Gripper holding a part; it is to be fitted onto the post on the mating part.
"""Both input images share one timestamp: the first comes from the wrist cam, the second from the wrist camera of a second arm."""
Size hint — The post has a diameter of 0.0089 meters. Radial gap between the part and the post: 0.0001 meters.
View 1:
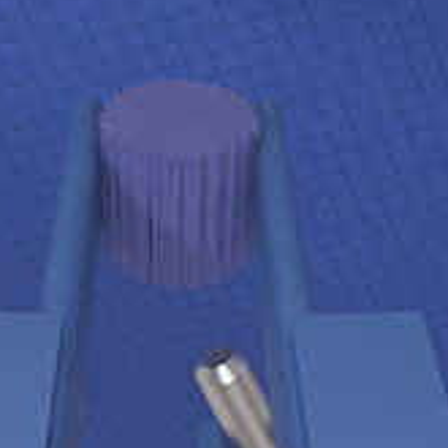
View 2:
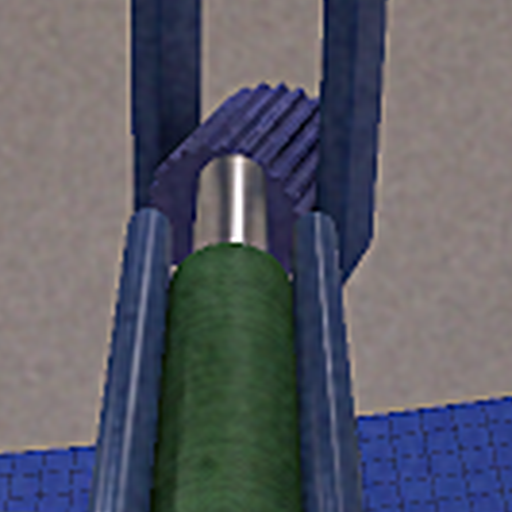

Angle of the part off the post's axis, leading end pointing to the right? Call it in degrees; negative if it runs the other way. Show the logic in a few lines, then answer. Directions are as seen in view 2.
Leading end at (224, 222)
20 mm back along its center line: (273, 164)
If it were straight, that would be at (226, 159)
The difference has a component of 47.6 px to the right
At about 6.51 px/mm, that's 47.6 / 6.51 = 7.3 mm
Its rear end leans asin(7.3 / 20) = 21° that way, so its leading end points to the left
So: -21
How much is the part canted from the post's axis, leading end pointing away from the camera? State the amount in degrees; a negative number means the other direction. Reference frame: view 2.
0
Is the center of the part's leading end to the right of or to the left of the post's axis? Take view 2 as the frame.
Left
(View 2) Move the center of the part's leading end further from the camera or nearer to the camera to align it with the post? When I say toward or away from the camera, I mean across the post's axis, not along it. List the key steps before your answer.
View 2: leading end at (224, 222), post at (232, 179)
View 1: leading end at (178, 242), post at (216, 357)
Let g be the gap along the axis, d the offset away from view 2's camera, and s the offset to the right in view 2
s ≈ -1.0 mm
In view 2 it looks -6.2 mm out along the axis: 0.46 g - 0.89 d = -6.2
In view 1 it looks 19.5 mm out along the axis: 0.76 g + 0.62 d - 0.18 s = 19.5
Solving: g = 13.9 mm, d = 14.1 mm
So: Nearer
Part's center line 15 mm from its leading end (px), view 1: (178, 164)
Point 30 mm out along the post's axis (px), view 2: (234, 85)
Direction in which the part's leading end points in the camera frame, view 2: [-0.36, 0.32, -0.88]
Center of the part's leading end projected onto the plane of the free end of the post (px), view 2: (222, 272)
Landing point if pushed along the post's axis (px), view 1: (207, 302)
